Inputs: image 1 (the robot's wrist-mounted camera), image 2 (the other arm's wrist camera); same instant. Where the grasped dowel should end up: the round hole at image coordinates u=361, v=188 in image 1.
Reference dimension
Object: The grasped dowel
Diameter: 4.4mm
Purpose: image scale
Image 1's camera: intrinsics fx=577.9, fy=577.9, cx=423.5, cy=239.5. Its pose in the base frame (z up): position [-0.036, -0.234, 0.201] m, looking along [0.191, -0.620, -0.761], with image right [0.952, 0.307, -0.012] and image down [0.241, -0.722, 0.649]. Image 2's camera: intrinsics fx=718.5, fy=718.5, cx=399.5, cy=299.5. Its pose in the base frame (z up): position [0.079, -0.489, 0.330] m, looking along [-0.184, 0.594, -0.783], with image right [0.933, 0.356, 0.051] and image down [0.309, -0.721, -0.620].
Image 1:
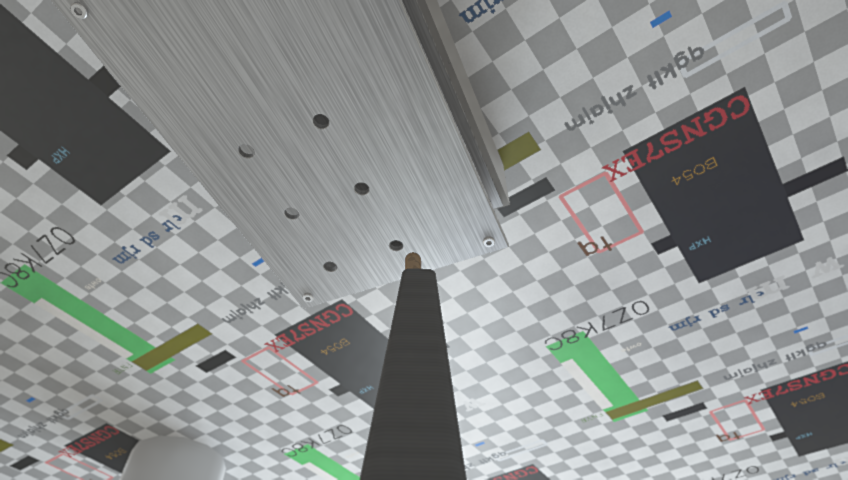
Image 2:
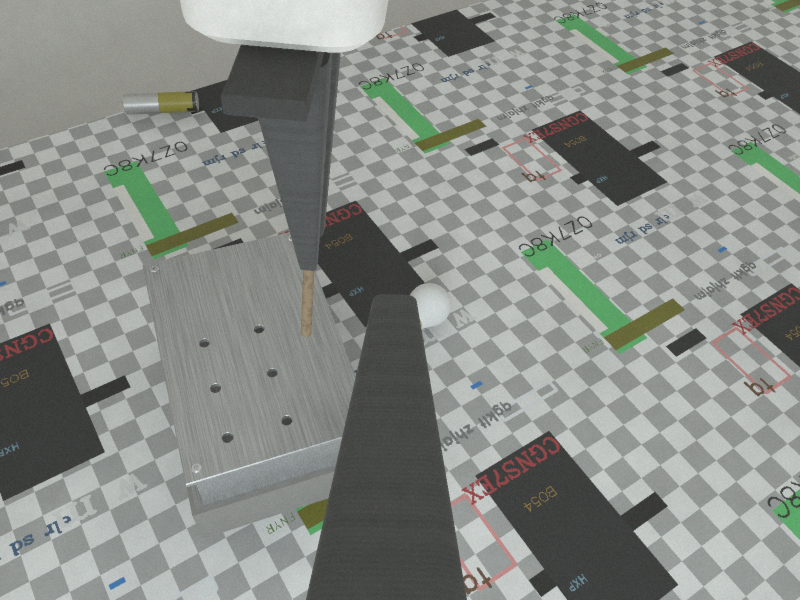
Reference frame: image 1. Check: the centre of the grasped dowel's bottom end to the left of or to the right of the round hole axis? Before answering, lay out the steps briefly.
Leading end at (413, 258), round hole at (361, 188)
Gap along the axis ≈ 31.9 mm
Pushed straight in, it lands at (415, 190)
Its miss has a component of 53.9 px to the right
Scale that way ≈ 3.2 px/mm
Offset = 53.9 / 3.2 = 16.8 mm
=> right

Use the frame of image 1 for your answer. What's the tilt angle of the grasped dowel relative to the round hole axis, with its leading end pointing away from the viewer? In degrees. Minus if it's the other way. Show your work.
If it were straight, the grasped dowel would be seen about 42° from end-on
It's seen about 22° from end-on
Its back end leans 42 - 22 = 20° toward the viewer, so its leading end points away from the viewer
=> +20

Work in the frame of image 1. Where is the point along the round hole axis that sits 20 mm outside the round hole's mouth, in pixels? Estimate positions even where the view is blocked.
(355, 229)

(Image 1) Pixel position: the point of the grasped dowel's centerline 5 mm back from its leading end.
(413, 266)

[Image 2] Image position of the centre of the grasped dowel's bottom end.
(305, 334)

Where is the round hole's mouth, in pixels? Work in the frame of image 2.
(272, 372)

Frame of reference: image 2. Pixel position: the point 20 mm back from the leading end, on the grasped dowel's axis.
(307, 293)

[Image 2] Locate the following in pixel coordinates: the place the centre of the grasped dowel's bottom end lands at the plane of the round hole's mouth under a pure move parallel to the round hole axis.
(309, 375)
